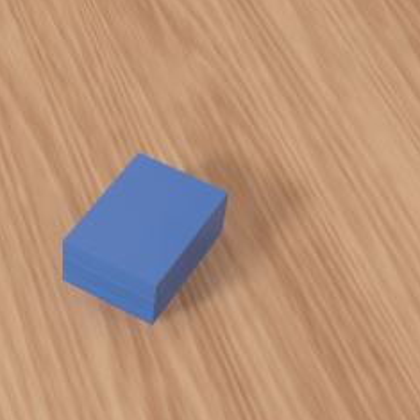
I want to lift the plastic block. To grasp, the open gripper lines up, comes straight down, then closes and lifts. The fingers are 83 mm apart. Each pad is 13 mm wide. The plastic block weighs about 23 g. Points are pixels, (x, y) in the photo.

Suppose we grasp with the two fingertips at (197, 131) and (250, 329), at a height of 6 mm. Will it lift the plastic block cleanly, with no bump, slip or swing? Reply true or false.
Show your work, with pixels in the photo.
Way in: clear.
The fingers overlap it by 12 mm from their tips.
They meet a corner or a slope.
That's too steep for friction to hold.
Answer: false
